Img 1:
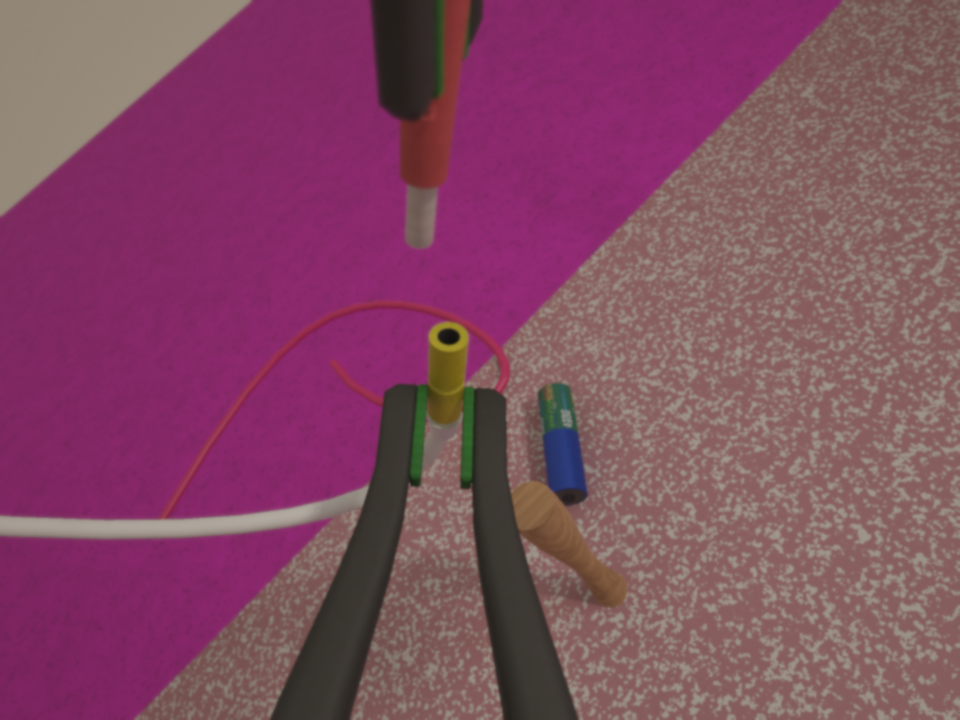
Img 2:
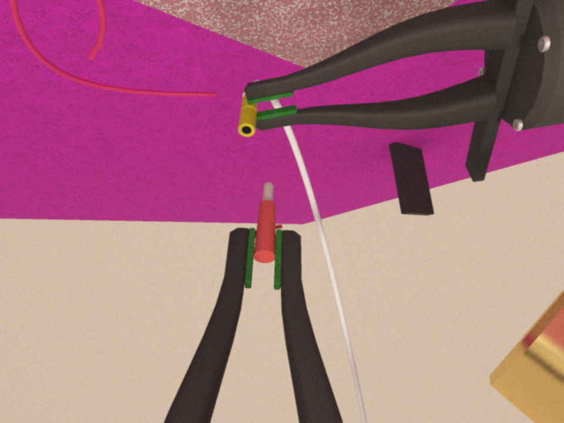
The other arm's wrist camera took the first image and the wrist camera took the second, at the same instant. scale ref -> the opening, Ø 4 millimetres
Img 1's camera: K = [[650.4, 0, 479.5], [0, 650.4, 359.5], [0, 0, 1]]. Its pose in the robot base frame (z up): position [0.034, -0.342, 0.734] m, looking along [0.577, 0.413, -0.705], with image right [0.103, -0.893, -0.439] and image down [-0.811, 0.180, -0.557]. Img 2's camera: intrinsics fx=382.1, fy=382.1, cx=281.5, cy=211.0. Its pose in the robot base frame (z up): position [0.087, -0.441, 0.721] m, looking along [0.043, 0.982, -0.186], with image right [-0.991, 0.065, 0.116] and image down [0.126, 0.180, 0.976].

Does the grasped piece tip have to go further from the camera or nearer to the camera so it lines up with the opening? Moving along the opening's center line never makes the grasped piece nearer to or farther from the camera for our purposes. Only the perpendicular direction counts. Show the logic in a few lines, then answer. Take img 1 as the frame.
Img 1: tip at [419, 239], opening at [448, 336]
Img 2: tip at [268, 185], opening at [246, 130]
Let g be the gap along the axis, d the offset away from img 1's camera, and s the offset to the right in img 1
s ≈ -5.0 mm
In img 1 it looks 12.7 mm out along the axis: 0.67 g + 0.74 d + 0.02 s = 12.7
In img 2 it looks 10.8 mm across the axis (right is positive): -0.92 d - 0.39 s = 10.8
Solving: g = 29.7 mm, d = -9.6 mm
Answer: further
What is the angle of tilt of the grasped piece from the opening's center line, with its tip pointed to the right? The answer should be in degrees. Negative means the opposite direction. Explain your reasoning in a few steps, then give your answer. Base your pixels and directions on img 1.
Tip at [419, 239]
10 mm back along its center line: [423, 176]
If it were straight, that would be at [419, 176]
The difference has a component of 4.0 px to the right
At about 8.21 px/mm, that's 4.0 / 8.21 = 0.5 mm
Its tail end leans asin(0.5 / 10) = 3° that way, so its tip points to the left
Answer: -3
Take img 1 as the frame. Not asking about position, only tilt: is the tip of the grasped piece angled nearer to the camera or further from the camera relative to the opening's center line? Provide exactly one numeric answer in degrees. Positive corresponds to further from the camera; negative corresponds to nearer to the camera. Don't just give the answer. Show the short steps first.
Tip at [419, 239]
10 mm back along its center line: [423, 176]
If it were straight, that would be at [419, 176]
The difference has a component of 0.6 px nearer to the camera
At about 4.8 px/mm, that's 0.6 / 4.8 = 0.1 mm
Its tail end leans asin(0.1 / 10) = 1° that way, so its tip points further from the camera
Answer: +1
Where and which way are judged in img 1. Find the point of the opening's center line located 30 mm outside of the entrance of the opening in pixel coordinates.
[456, 197]
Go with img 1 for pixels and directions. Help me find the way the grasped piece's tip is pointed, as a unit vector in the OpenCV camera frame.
[-0.12, 0.63, 0.77]
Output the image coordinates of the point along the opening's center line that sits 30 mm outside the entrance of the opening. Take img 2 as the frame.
[240, 180]
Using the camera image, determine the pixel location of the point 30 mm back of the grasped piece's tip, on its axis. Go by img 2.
[264, 249]
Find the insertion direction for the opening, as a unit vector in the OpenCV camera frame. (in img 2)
[0.02, -0.76, 0.65]
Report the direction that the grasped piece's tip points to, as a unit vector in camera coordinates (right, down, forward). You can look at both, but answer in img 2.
[0.02, -0.73, 0.68]
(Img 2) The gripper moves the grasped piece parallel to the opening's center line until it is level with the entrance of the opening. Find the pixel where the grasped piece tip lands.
[271, 135]
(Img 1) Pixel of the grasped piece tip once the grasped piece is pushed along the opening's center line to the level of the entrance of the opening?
[418, 377]
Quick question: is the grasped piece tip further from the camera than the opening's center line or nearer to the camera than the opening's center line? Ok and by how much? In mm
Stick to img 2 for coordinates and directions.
further, 1.4 mm
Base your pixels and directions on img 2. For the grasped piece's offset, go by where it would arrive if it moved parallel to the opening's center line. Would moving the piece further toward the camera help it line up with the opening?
Yes
